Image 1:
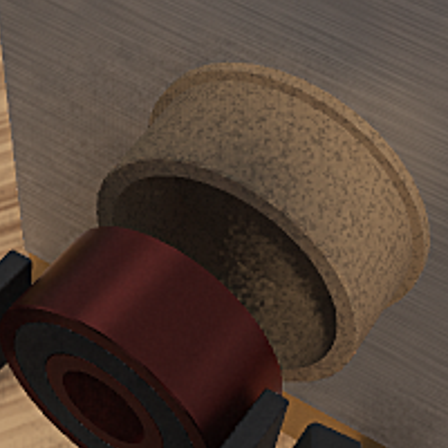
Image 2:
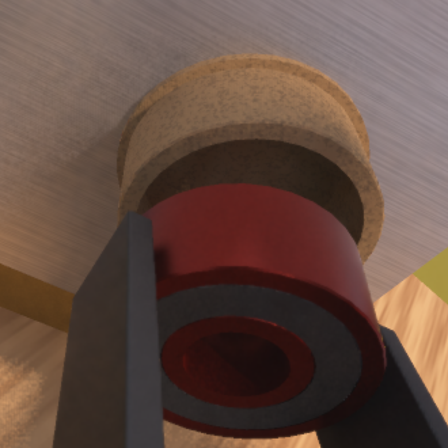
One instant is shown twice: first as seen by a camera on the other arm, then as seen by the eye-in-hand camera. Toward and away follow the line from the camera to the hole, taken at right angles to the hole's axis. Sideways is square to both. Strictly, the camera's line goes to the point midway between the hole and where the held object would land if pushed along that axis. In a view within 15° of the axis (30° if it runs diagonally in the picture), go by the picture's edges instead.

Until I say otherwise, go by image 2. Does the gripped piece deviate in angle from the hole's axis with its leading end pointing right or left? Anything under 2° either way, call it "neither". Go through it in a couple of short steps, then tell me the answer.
Leading end at x=234, y=278
10 mm back along its center line: x=235, y=322
If it were straight, that would be at x=238, y=323
The difference has a component of 3.2 px left
At about 6.25 px/mm, that's 3.2 / 6.25 = 0.5 mm
Its rear end leans asin(0.5 / 10) = 3° that way, so its leading end points right
So: right

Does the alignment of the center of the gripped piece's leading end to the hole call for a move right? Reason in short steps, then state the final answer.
Leading end at x=234, y=278, hole at x=245, y=232
Gap along the axis ≈ 11.4 mm
Pushed straight in, it lands at x=230, y=234
Its miss has a component of 14.8 px left
Scale that way ≈ 5.31 px/mm
Offset = 14.8 / 5.31 = 2.8 mm
So: yes
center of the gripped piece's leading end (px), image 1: x=172, y=327
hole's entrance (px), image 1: x=220, y=277
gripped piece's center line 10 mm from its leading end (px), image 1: x=135, y=370
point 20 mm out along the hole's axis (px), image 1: x=154, y=364
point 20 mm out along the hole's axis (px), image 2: x=255, y=314
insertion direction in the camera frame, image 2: [0.11, -0.62, 0.78]
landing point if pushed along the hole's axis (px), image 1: x=209, y=279

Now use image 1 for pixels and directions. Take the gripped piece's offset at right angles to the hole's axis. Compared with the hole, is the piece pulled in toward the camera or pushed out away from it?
Pushed out

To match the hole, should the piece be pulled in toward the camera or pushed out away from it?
Pulled in

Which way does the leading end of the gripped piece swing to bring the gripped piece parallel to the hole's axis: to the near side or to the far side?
far side
